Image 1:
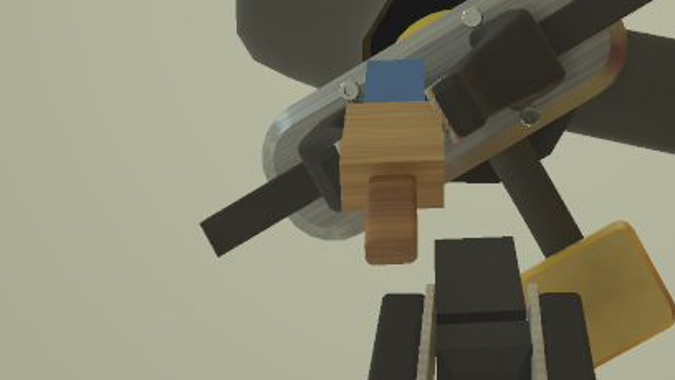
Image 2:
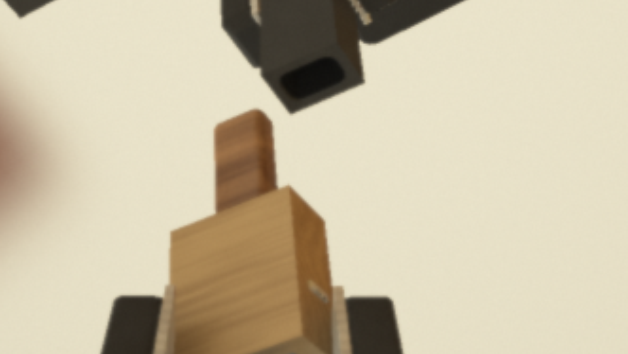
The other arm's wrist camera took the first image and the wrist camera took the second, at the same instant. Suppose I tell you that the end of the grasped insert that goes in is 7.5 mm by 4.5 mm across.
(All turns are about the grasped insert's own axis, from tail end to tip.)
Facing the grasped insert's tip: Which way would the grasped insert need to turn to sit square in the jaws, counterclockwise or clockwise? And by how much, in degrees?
counterclockwise, 31 degrees

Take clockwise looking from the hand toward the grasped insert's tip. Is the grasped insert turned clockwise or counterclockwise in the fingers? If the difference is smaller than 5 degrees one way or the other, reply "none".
counterclockwise

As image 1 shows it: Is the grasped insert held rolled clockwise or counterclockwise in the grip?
clockwise

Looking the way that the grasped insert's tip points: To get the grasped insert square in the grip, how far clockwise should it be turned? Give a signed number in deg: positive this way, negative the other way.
+31
